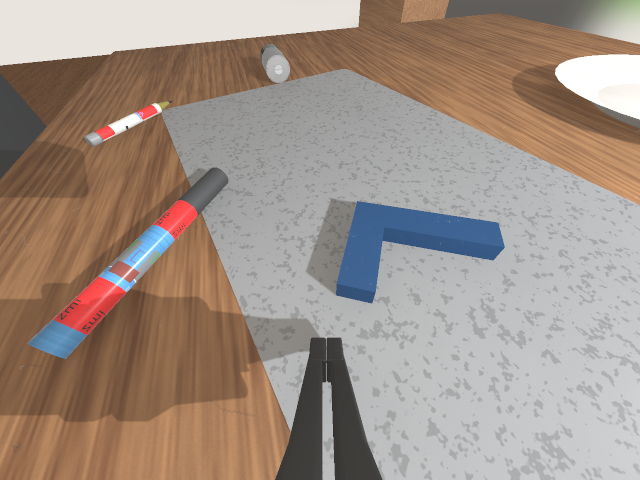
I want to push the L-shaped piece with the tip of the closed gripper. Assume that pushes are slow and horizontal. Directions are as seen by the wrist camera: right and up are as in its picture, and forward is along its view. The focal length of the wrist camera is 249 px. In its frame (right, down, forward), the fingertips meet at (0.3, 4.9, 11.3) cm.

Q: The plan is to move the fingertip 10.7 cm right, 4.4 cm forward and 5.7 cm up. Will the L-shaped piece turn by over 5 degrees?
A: Yes

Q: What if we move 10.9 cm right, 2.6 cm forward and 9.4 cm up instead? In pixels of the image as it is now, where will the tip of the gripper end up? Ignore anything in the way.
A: (520, 158)
